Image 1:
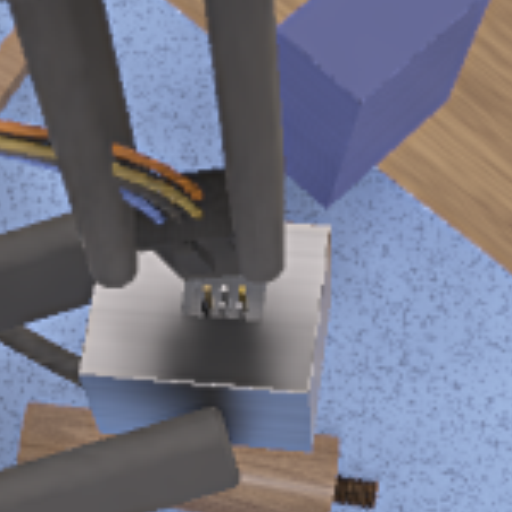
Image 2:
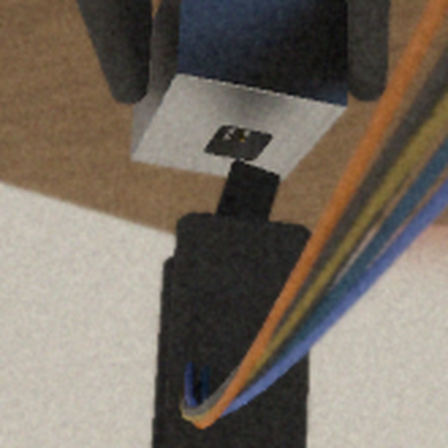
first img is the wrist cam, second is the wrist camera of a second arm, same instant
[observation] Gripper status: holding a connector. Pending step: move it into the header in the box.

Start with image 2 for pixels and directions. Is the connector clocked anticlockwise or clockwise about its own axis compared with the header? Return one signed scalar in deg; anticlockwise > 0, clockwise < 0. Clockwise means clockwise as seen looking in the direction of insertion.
7

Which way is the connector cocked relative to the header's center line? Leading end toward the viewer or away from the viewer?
Away

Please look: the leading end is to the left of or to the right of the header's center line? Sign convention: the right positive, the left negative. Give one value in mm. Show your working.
Leading end at (251, 183), header at (238, 143)
Gap along the axis ≈ 5.4 mm
Pushed straight in, it lands at (253, 144)
Its miss has a component of 15.5 px to the right
Scale that way ≈ 7.75 px/mm
Offset = 15.5 / 7.75 = 2.0 mm
Answer: 2.0

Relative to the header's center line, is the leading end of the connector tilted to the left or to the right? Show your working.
Leading end at (251, 183)
10 mm back along its center line: (230, 247)
If it were straight, that would be at (248, 257)
The difference has a component of 18.1 px to the left
At about 7.99 px/mm, that's 18.1 / 7.99 = 2.3 mm
Its rear end leans asin(2.3 / 10) = 13° that way, so its leading end points to the right
Answer: Right
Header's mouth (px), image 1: (224, 289)
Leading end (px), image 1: (217, 249)
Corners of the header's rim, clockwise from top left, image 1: (188, 258), (269, 264), (261, 321), (179, 314)
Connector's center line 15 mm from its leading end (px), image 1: (181, 206)
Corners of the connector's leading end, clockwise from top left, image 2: (233, 156), (283, 174), (268, 208), (221, 191)
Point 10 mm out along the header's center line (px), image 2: (234, 217)
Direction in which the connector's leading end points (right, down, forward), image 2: [0.24, -0.87, 0.43]
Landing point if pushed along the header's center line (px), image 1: (221, 274)

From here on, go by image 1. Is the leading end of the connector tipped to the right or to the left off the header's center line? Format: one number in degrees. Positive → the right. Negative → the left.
11

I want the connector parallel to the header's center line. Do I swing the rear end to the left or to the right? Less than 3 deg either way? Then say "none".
Right

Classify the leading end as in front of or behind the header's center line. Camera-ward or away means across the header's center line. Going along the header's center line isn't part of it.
Behind
